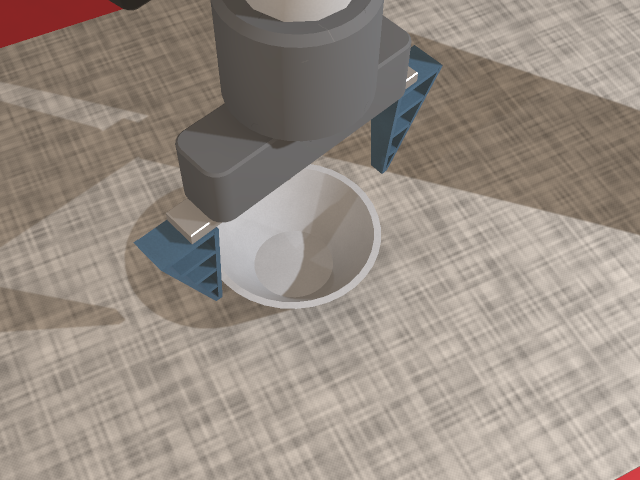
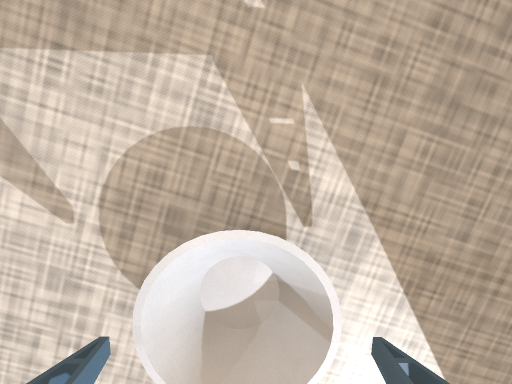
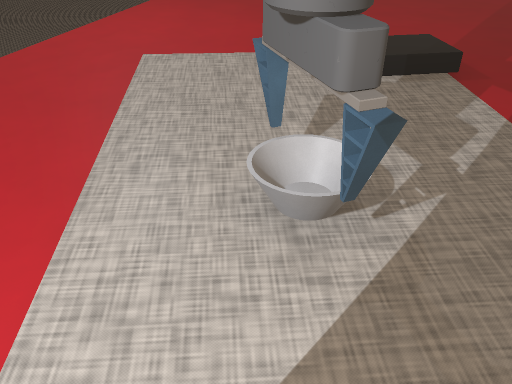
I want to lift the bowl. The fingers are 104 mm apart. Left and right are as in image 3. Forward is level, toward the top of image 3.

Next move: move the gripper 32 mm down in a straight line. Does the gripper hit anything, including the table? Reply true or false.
false
